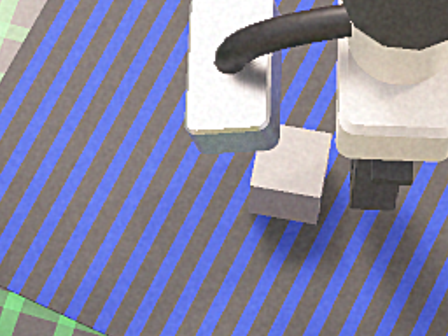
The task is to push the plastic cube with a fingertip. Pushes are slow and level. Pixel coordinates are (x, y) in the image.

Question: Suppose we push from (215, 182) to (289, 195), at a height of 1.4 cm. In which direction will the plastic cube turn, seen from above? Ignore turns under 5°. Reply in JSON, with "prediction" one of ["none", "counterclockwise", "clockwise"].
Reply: {"prediction": "counterclockwise"}
